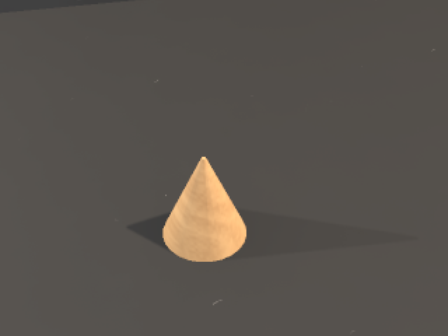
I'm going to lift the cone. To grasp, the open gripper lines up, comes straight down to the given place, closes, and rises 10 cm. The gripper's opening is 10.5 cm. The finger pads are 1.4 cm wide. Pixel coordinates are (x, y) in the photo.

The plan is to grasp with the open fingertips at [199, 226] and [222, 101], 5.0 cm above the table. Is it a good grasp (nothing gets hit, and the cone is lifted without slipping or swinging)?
Yes
